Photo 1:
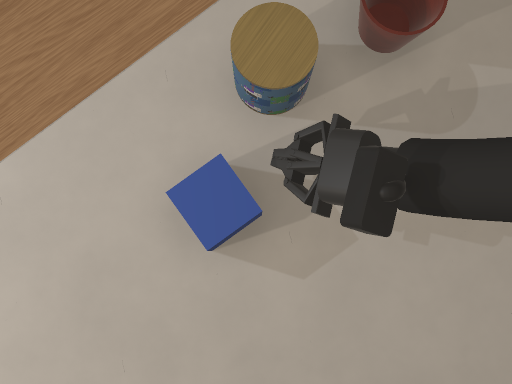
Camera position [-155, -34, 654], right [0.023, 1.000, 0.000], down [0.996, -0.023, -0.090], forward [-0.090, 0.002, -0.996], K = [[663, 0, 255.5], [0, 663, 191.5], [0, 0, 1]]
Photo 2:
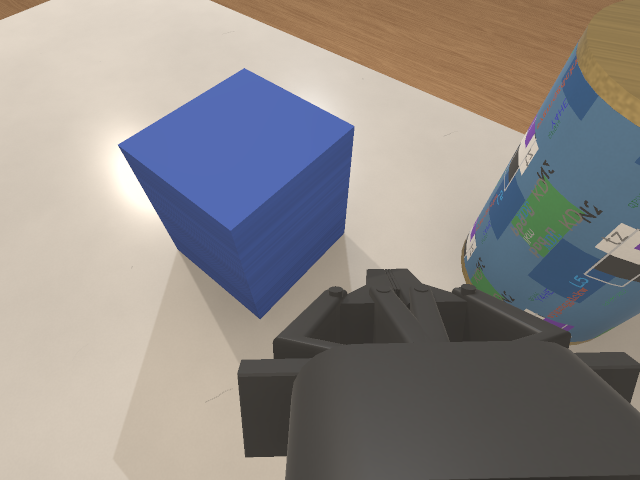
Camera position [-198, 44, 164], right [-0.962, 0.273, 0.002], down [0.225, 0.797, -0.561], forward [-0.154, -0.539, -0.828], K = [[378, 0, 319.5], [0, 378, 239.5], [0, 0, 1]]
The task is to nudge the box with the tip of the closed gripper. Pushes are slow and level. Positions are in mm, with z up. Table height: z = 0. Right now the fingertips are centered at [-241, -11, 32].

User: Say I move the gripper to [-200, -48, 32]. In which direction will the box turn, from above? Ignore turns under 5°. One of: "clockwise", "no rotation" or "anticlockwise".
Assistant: clockwise

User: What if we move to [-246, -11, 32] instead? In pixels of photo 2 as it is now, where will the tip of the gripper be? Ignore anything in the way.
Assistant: [397, 290]

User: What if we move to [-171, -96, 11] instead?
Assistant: [196, 203]

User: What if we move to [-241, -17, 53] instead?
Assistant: [388, 250]

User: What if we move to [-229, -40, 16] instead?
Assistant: [333, 259]

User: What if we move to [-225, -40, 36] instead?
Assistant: [325, 237]
